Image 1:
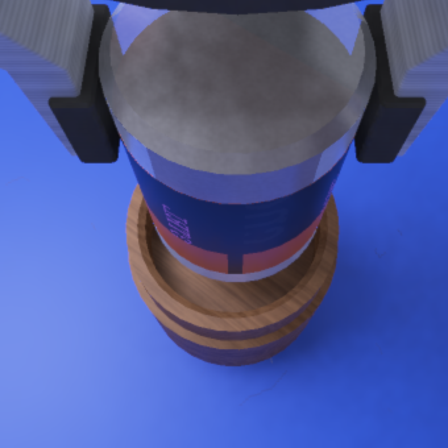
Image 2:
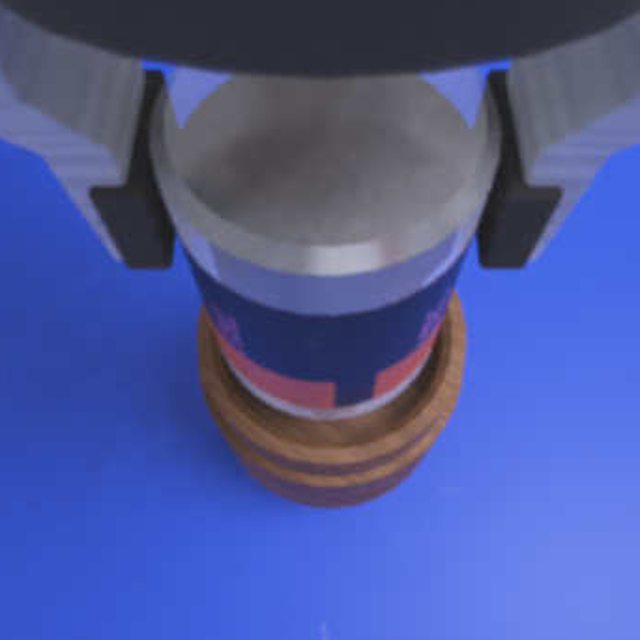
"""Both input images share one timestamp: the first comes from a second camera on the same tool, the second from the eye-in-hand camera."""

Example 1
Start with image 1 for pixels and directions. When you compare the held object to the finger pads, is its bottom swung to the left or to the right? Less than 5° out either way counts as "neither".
neither
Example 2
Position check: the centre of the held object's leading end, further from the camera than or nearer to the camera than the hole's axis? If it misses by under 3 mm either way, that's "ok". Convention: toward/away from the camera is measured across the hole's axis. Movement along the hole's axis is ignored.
ok
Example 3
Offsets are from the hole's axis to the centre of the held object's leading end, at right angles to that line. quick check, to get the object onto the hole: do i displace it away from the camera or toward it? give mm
toward the camera, 1.3 mm
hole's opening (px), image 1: (232, 219)
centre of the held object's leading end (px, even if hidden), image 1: (236, 200)
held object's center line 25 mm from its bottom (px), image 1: (236, 151)
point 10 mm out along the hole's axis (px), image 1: (232, 204)
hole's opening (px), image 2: (331, 329)
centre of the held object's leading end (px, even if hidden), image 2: (326, 316)
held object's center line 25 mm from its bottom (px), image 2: (326, 252)
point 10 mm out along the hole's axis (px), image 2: (331, 309)
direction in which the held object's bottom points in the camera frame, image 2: [0.00, 0.50, 0.87]
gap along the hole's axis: 9.8 mm
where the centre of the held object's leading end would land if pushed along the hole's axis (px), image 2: (326, 336)
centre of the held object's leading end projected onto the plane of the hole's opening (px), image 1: (236, 214)
